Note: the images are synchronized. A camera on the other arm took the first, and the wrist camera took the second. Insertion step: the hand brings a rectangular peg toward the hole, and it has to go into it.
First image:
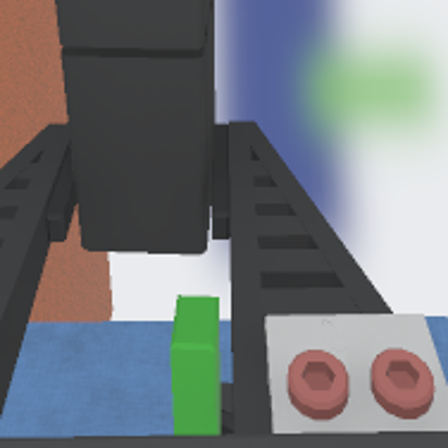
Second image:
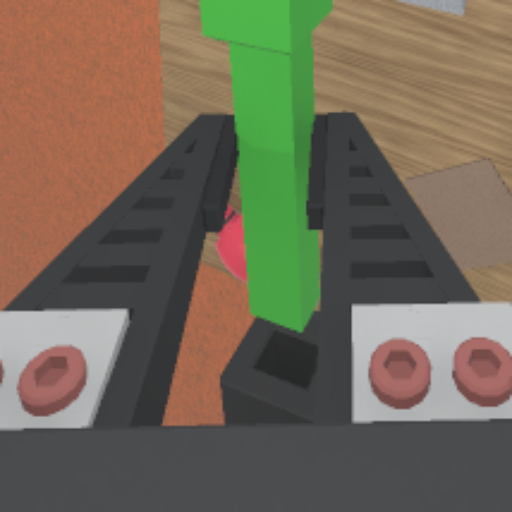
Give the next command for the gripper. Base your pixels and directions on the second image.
Move the rectangular peg 7.8 mm farther from the camera. Then slide it straight in.
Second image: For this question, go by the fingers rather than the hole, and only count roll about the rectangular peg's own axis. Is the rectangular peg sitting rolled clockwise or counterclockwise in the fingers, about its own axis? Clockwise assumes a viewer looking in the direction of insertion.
Clockwise
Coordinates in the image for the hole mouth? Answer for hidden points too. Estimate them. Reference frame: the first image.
(154, 201)
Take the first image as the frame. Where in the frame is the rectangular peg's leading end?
(195, 318)
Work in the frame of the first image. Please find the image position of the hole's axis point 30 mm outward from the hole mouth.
(161, 330)
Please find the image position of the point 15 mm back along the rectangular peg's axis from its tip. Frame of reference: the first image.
(197, 378)
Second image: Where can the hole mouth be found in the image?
(289, 356)
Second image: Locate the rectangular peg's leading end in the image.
(285, 308)
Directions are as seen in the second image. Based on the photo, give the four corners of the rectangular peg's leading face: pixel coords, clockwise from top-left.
(272, 287), (315, 302), (300, 331), (255, 314)
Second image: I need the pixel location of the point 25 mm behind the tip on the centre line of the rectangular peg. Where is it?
(279, 197)
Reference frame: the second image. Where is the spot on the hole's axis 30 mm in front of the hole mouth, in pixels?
(283, 240)
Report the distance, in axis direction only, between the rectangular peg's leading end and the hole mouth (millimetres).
22.1
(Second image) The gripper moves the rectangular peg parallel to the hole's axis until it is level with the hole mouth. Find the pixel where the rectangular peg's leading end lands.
(290, 393)
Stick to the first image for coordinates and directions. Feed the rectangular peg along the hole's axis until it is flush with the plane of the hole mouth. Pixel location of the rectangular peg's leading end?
(192, 219)
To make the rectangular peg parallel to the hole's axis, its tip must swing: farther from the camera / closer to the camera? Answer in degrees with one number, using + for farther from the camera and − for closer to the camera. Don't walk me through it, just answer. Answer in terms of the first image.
0
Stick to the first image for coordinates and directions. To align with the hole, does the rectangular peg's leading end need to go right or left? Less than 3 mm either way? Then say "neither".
Left
